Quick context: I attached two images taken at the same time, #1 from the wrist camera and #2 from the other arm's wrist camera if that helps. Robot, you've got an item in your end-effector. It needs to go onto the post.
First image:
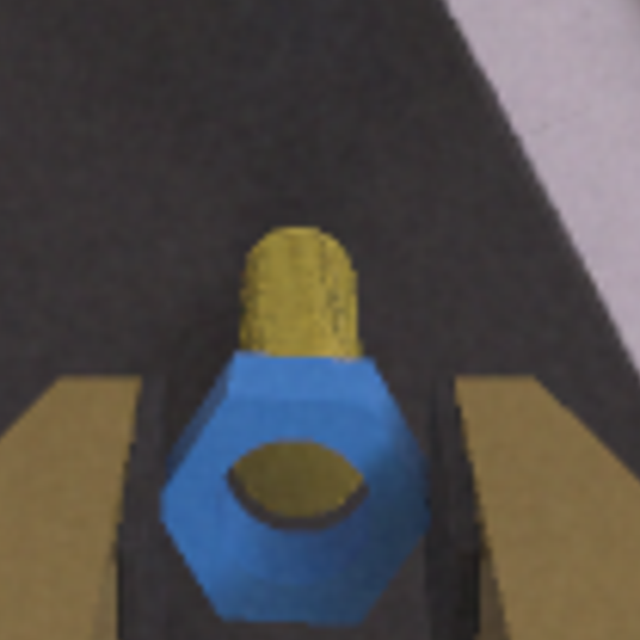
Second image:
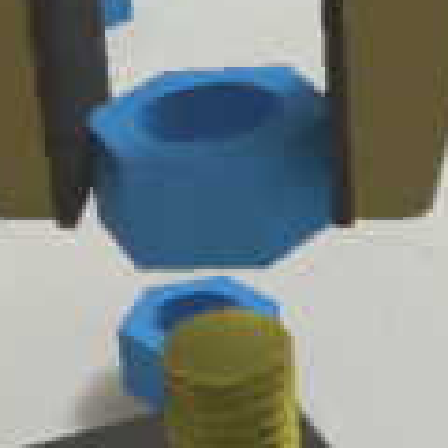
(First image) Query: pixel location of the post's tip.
(300, 459)
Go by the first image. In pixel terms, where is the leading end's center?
(299, 464)
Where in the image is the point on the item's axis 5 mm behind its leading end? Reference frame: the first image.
(296, 492)
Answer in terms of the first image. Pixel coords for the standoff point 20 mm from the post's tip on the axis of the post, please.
(301, 587)
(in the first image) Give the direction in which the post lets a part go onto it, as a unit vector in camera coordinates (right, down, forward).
[0.00, -0.35, 0.94]
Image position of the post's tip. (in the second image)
(225, 340)
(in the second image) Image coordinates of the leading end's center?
(222, 220)
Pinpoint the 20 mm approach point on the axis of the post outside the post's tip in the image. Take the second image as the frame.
(205, 90)
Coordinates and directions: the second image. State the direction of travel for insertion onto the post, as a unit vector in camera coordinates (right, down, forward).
[0.08, 0.84, 0.53]
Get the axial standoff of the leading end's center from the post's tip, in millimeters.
8
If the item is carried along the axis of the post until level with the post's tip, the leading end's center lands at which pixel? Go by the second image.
(230, 316)
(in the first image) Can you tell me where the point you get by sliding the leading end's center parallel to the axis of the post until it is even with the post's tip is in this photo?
(298, 417)
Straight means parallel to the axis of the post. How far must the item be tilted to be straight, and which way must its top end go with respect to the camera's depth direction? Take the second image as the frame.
3 degrees, top end toward the camera
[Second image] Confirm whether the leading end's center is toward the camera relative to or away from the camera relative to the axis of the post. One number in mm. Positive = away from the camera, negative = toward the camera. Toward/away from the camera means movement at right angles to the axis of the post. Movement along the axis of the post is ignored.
3
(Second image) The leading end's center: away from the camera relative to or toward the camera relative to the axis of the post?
away
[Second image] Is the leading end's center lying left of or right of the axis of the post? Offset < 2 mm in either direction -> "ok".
ok
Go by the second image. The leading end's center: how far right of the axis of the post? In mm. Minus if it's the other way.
0
